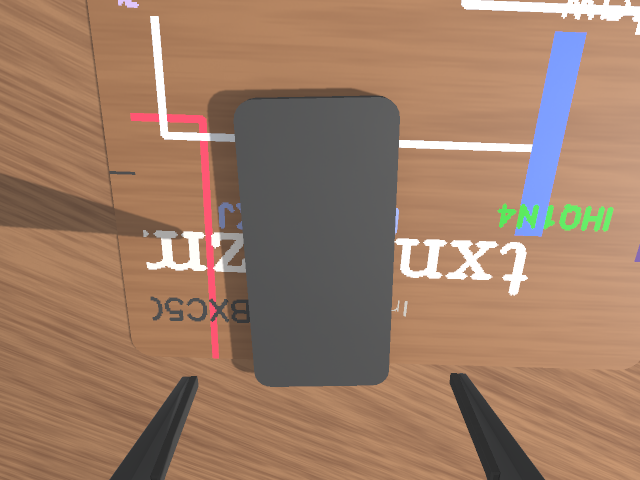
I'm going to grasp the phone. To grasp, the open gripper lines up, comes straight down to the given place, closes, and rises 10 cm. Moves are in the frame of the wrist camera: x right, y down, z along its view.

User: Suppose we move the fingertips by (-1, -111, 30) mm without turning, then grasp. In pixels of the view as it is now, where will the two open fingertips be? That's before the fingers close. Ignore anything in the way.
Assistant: (214, 69) and (424, 66)

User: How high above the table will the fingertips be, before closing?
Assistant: 4 mm

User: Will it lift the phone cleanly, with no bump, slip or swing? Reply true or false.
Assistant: false

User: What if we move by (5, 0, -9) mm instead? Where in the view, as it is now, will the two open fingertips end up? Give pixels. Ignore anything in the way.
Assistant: (209, 388) and (475, 385)

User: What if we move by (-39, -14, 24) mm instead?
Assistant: (111, 322) and (327, 320)

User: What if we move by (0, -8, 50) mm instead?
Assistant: (228, 326) and (417, 324)

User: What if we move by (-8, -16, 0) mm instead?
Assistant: (172, 331) and (423, 328)

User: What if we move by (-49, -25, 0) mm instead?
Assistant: (46, 302) and (297, 299)

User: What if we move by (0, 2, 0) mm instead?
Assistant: (198, 386) and (449, 384)
